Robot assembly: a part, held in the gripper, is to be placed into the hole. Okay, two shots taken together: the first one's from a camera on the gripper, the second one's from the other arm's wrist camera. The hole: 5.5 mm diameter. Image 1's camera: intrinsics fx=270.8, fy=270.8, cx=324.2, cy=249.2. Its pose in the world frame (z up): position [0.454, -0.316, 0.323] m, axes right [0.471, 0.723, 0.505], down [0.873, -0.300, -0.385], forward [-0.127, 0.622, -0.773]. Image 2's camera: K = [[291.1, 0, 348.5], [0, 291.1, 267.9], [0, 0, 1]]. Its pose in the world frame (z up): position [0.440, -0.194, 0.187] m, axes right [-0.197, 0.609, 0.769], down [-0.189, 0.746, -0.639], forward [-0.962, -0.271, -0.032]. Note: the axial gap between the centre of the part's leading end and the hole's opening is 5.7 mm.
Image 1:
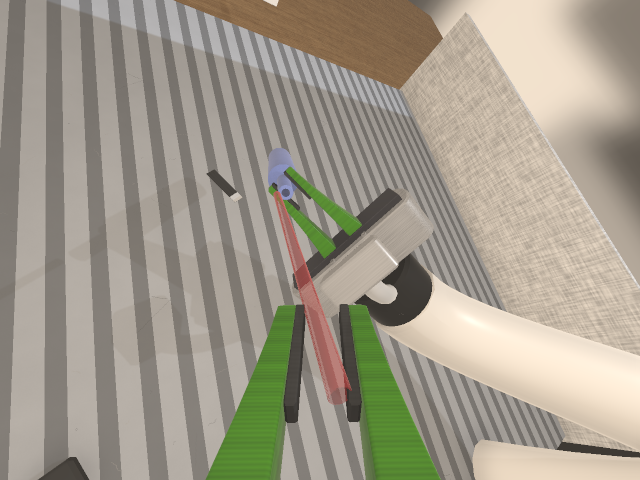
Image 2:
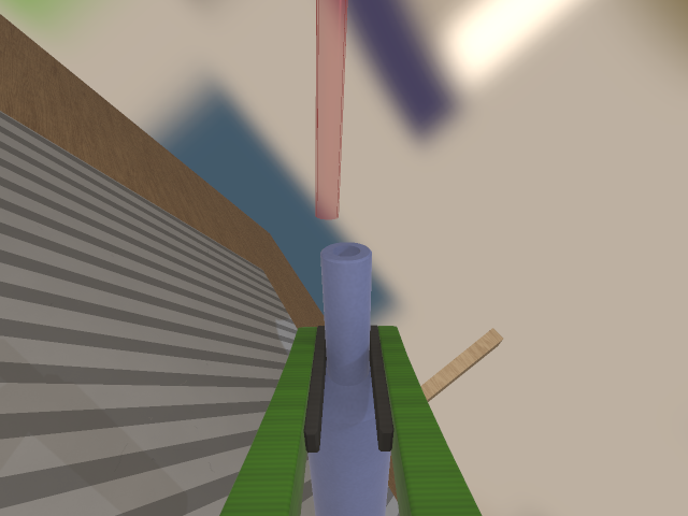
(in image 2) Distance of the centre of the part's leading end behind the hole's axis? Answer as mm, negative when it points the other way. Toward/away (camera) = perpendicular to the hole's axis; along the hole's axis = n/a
5
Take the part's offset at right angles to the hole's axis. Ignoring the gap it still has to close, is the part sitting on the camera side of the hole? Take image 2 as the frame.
No
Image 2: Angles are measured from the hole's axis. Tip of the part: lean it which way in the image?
Right
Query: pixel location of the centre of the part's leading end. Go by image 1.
[277, 194]
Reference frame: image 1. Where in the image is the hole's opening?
[285, 192]
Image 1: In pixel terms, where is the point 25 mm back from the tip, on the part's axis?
[280, 206]
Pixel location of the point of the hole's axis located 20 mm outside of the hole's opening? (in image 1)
[287, 202]
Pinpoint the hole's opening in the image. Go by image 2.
[346, 250]
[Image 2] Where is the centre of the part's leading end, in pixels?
[327, 216]
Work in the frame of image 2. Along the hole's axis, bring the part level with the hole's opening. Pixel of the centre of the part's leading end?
[328, 242]
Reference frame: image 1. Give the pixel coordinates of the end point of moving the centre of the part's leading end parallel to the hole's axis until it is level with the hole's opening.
[276, 192]
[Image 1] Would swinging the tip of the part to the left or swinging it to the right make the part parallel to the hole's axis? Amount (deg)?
3.5 degrees right
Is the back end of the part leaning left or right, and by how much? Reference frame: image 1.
Right, 3.5°
